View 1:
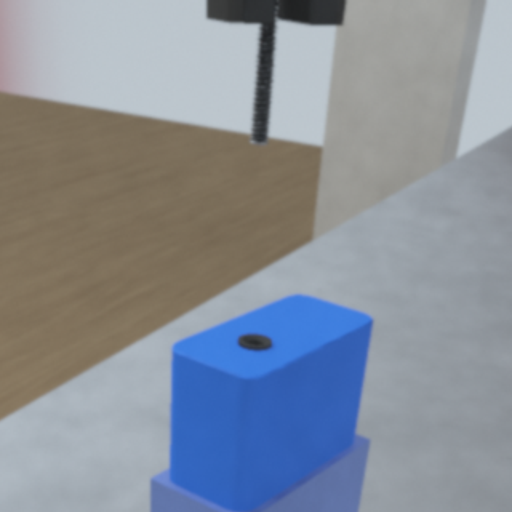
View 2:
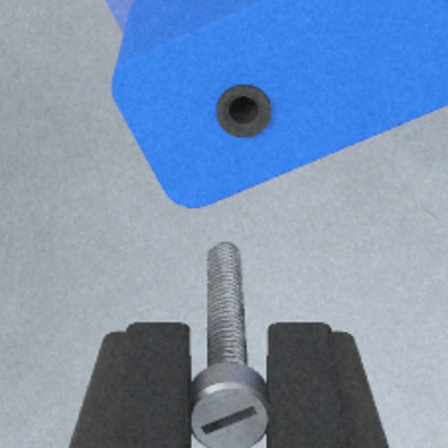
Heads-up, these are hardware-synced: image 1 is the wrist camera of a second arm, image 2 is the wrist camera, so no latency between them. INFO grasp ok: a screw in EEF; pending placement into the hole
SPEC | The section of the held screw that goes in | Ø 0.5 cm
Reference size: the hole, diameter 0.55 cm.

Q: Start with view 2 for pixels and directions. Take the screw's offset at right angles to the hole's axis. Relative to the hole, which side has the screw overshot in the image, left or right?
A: Left

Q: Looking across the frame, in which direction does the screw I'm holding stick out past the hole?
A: To the left.

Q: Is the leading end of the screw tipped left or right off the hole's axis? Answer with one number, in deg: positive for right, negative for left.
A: -1

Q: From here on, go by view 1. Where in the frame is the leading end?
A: (258, 143)

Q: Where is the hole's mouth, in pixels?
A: (255, 340)

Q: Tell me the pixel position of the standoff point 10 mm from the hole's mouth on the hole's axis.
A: (257, 306)

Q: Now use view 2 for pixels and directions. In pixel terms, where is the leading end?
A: (223, 255)

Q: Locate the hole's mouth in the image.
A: (243, 112)

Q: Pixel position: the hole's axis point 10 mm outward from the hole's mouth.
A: (244, 134)

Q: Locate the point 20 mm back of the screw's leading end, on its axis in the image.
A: (226, 331)

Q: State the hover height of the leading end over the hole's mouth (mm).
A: 53

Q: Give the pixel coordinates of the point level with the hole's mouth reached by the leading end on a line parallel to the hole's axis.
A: (224, 113)

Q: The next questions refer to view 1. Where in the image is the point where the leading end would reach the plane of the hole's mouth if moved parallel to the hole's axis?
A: (244, 341)
